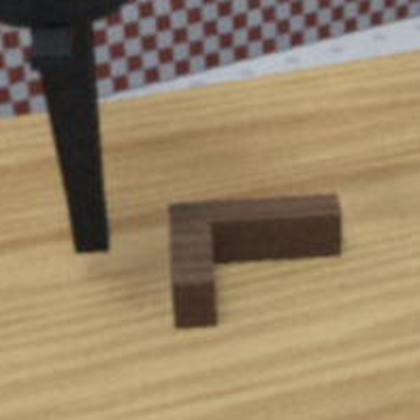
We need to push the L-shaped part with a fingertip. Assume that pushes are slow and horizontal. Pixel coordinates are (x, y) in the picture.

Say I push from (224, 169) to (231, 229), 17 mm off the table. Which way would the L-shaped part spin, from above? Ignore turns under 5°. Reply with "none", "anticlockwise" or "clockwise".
none
